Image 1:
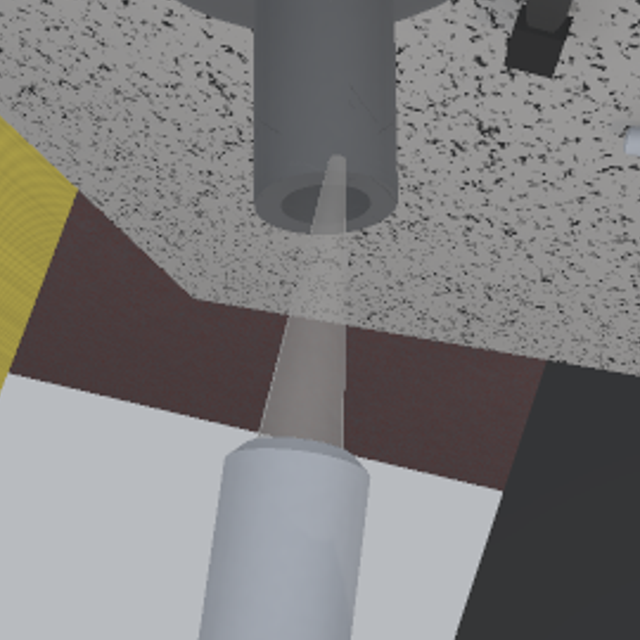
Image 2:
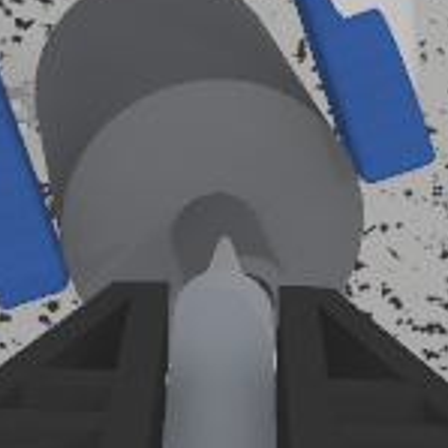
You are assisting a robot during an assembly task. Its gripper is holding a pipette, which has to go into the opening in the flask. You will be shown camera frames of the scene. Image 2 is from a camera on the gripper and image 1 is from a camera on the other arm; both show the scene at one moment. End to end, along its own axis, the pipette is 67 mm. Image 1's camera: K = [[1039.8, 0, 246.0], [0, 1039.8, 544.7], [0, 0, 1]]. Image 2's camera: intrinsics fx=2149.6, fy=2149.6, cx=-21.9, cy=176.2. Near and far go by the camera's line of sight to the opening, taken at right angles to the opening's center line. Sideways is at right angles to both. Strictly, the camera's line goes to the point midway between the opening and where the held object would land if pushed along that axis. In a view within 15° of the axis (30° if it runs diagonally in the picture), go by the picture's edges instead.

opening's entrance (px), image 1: [325, 205]
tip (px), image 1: [338, 159]
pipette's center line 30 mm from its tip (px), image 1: [277, 620]
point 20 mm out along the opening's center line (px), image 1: [328, 482]
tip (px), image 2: [225, 241]
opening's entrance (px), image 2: [243, 303]
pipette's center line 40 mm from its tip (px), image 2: [220, 399]
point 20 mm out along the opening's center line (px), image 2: [274, 380]
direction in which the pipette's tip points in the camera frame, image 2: [0.12, -0.30, 0.95]
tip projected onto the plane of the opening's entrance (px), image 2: [224, 240]
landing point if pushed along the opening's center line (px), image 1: [337, 156]
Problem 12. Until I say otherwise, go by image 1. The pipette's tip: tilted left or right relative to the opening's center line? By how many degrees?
right, 8°
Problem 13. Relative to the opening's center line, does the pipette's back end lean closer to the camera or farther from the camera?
closer
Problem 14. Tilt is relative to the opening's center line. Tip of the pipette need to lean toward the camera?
Yes
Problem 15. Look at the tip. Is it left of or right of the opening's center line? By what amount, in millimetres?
right, 0.9 mm
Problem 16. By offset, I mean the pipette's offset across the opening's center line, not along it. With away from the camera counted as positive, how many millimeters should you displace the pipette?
7.0 mm
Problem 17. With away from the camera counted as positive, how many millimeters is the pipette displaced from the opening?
-7.0 mm
